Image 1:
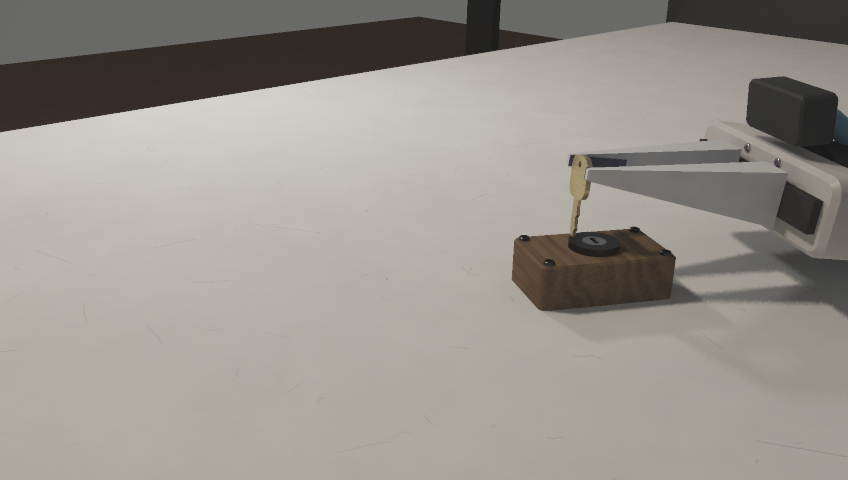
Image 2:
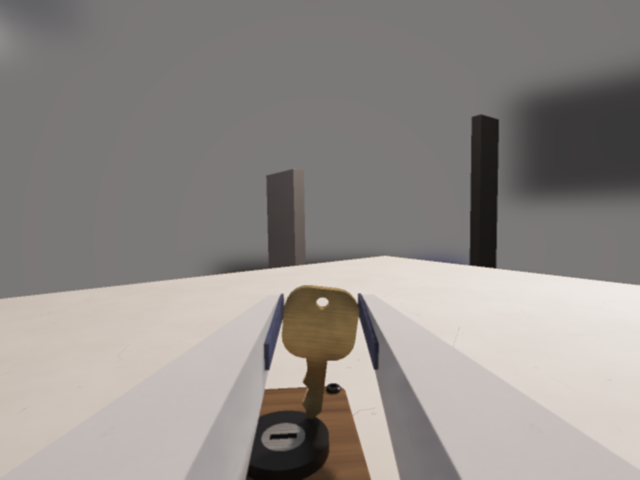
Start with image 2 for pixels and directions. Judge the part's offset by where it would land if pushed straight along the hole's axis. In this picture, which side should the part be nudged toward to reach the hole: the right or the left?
It should be nudged toward the left.
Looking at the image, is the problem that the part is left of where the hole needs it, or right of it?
It's right of it.
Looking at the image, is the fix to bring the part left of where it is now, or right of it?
The fix is to bring it left.
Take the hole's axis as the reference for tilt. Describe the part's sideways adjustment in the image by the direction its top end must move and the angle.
Left, 7°
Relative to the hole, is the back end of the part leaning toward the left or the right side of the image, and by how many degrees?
Toward the right side, 7 degrees
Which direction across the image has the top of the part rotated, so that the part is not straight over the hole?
Right
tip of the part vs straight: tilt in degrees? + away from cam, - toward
+6°
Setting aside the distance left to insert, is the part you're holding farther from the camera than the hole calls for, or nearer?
Farther
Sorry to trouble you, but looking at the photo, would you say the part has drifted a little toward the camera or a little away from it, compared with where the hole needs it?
away
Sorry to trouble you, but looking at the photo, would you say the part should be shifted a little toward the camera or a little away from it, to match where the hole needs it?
toward
